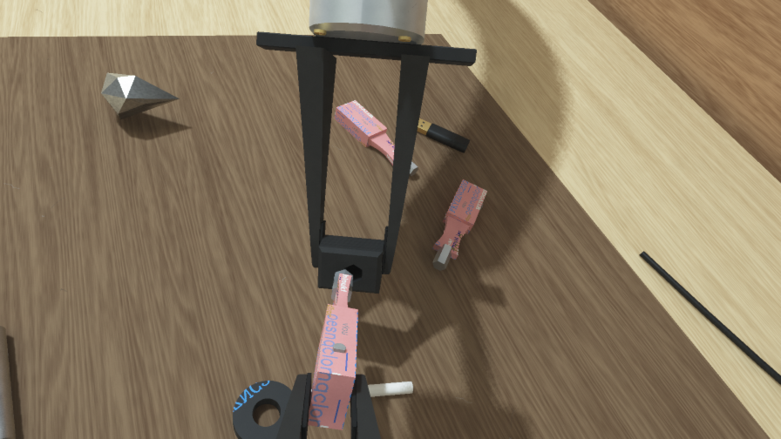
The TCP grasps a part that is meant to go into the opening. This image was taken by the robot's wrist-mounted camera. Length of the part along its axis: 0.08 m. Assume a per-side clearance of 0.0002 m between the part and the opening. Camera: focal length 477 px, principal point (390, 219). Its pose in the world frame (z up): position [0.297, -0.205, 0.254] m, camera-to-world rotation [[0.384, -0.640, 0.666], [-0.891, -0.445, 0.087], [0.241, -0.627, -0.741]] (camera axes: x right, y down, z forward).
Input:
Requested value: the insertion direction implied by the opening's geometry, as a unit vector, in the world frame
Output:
[0.86, 0.18, -0.47]
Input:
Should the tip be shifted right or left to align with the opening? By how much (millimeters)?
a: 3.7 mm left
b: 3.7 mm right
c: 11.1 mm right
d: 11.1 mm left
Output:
b
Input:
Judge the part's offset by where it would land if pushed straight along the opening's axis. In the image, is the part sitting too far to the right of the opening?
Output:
No
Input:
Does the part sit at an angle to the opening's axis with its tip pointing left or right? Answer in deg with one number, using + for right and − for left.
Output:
-6
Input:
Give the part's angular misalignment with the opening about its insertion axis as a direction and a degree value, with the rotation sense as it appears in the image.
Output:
clockwise 9 deg
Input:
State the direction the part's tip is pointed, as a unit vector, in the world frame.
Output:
[0.83, 0.27, -0.49]
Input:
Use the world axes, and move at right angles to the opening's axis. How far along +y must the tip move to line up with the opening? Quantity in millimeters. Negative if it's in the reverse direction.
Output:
-3.5
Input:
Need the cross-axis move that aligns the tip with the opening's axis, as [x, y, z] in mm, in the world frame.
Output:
[1.0, -3.5, 0.5]
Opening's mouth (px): (352, 273)
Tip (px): (343, 277)
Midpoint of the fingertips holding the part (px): (331, 381)
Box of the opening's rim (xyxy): [343, 264, 362, 282]
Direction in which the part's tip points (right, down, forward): [-0.04, -0.35, 0.94]
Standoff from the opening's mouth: 5.5 mm
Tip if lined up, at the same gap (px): (351, 279)
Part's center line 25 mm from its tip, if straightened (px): (334, 306)
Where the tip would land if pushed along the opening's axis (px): (345, 272)
